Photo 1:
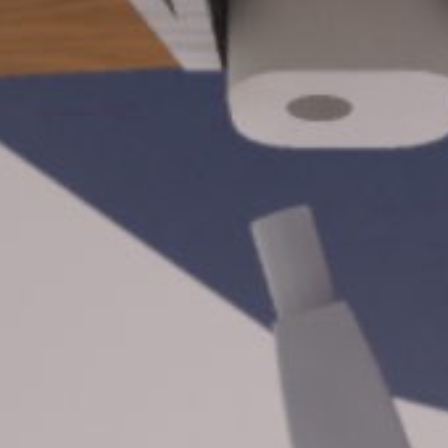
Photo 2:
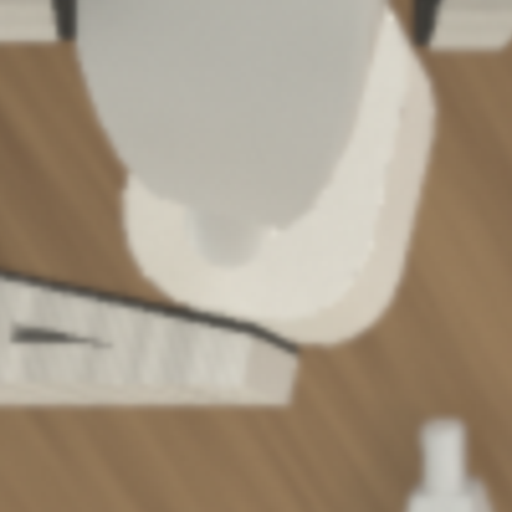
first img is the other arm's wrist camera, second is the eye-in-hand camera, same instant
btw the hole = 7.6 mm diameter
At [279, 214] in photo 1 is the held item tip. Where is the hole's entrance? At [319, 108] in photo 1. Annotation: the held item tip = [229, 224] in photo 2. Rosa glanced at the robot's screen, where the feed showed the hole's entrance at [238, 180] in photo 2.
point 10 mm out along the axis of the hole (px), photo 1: [319, 199]
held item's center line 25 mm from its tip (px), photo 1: [340, 421]
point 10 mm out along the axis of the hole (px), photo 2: [210, 155]
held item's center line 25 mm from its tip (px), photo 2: [238, 57]
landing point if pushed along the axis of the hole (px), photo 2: [258, 247]
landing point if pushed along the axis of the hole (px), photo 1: [279, 118]
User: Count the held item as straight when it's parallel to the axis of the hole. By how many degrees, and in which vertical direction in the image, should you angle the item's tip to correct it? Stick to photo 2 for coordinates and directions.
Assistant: 14° up
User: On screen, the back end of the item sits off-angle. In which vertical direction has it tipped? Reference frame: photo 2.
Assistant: Up
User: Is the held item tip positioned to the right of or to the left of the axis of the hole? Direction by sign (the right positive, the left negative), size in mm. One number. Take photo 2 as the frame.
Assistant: 2
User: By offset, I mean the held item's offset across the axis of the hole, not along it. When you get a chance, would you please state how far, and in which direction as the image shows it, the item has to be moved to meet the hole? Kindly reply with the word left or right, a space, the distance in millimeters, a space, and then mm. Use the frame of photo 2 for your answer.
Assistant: left 2 mm
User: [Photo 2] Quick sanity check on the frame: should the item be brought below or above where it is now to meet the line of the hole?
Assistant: Above
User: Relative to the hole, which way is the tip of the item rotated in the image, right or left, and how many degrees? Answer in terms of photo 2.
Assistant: Left, 14 degrees
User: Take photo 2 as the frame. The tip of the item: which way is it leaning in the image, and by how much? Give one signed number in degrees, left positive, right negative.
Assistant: 14°
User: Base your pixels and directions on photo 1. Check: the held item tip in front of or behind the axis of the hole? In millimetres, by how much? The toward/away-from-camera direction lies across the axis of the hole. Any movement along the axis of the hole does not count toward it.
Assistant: behind, 3 mm
